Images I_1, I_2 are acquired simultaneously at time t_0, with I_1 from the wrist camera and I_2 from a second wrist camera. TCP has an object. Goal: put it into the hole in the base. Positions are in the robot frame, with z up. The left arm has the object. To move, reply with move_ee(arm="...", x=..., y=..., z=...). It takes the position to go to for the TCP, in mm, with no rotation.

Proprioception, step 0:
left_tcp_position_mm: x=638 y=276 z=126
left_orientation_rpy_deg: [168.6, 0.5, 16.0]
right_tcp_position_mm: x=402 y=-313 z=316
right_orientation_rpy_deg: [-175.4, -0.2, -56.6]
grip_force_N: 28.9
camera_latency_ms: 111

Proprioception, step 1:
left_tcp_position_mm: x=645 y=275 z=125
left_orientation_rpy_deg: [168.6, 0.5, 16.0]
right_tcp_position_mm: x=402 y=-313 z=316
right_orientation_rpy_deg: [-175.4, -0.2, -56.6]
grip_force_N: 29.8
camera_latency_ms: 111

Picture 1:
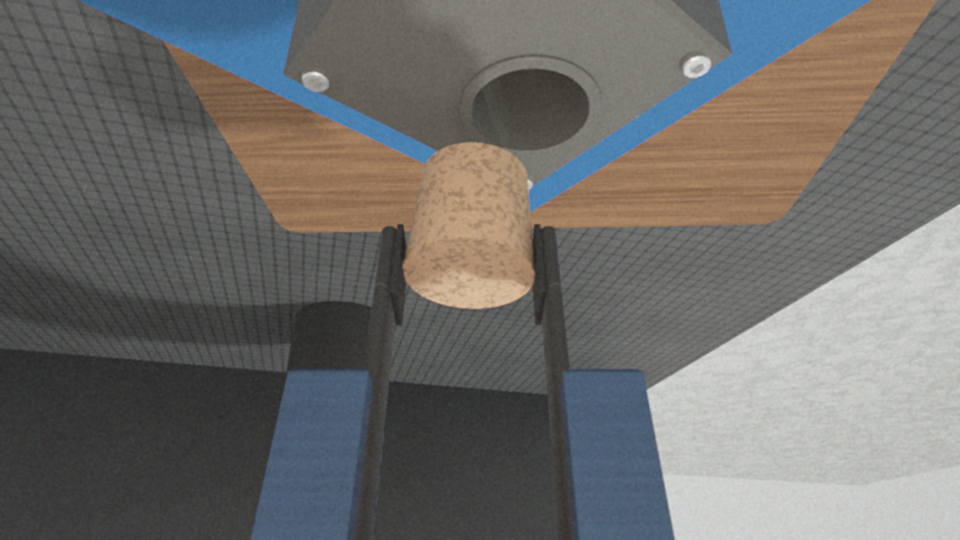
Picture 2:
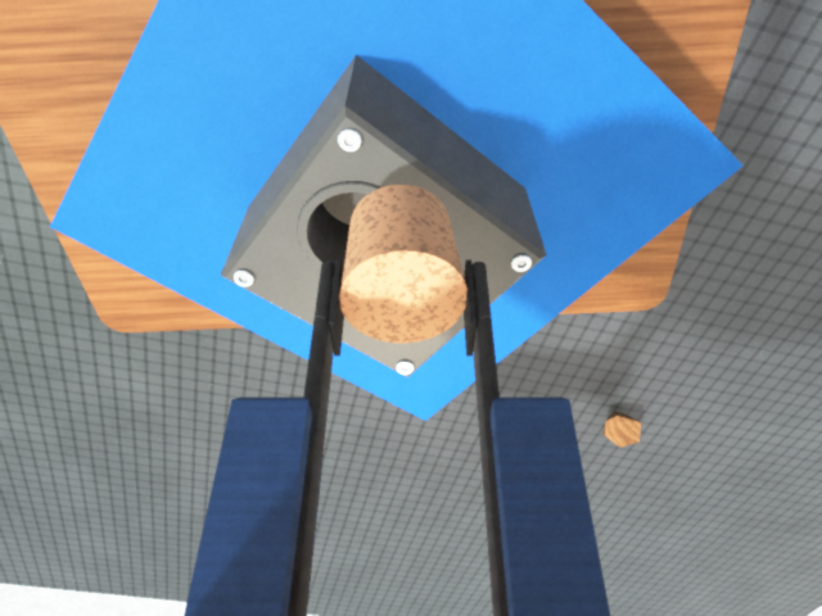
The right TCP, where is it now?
x=402 y=-313 z=316
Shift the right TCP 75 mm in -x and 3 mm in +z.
move_ee(arm="right", x=327, y=-313, z=319)
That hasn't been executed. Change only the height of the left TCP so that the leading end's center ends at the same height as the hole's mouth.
move_ee(arm="left", x=645, y=275, z=113)
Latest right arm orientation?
[-175.4, -0.2, -56.6]
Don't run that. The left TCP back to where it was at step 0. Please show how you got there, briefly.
Now at x=645 y=275 z=125
Move by x=-7 y=1 z=1
x: 645 - 7 = 638
y: 275 + 1 = 276
z: 125 + 1 = 126
Answer: move_ee(arm="left", x=638, y=276, z=126)
